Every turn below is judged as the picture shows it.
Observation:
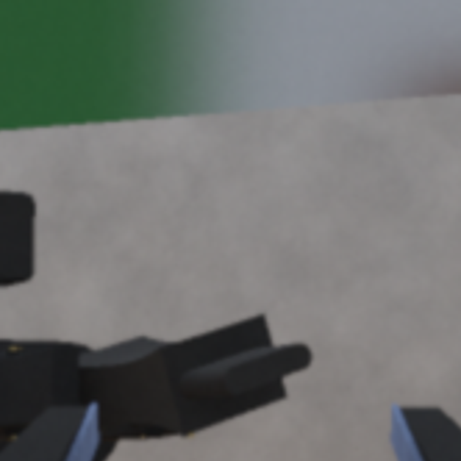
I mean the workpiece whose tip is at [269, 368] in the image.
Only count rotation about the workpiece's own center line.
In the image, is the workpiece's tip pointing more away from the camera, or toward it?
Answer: toward
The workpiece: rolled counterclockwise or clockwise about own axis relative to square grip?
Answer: counterclockwise
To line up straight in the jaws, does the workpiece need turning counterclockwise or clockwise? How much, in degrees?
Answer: clockwise, 17°
